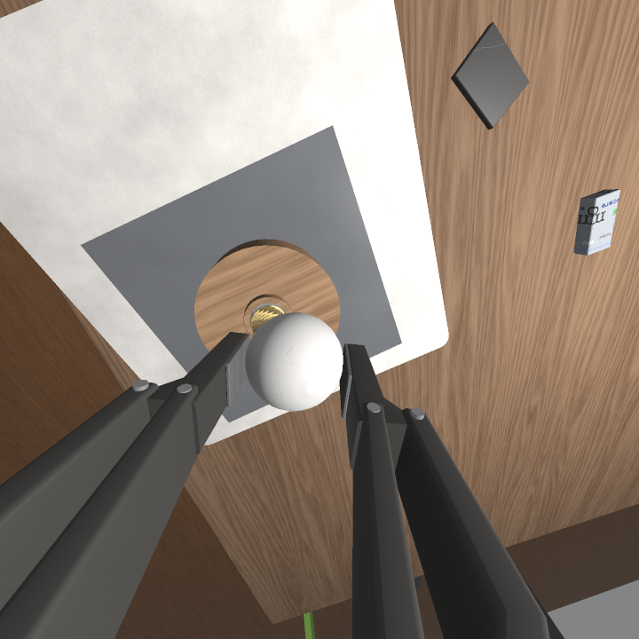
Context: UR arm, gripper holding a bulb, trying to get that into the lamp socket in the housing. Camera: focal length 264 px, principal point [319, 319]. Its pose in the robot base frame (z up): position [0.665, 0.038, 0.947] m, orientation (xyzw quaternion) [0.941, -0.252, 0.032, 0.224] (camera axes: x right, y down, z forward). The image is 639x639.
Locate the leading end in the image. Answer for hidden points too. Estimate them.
[268, 321]

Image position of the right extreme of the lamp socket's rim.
[287, 320]

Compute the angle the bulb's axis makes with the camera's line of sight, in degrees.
26°

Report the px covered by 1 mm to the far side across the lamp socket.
1.2

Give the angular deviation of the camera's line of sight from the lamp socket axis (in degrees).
24°

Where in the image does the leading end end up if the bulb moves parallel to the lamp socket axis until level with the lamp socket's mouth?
[268, 318]

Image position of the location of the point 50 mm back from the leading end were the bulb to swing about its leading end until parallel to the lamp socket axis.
[267, 358]

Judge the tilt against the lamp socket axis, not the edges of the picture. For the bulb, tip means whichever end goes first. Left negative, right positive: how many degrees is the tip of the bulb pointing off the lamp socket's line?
-15°

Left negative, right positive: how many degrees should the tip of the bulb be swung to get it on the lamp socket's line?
15°

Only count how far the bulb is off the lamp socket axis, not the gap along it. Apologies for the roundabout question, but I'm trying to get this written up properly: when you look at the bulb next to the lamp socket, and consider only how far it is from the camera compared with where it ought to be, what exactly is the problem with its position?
It's too close to the camera

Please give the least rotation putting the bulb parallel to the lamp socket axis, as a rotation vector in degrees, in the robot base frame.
[-6, -13, 0]

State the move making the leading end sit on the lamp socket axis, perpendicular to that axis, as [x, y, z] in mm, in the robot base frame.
[-0.4, -1.7, 0.0]

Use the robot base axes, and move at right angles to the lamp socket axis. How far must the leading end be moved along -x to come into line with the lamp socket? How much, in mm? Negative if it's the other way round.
0.4

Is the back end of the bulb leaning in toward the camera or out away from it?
toward

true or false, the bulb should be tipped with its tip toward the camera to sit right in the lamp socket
true
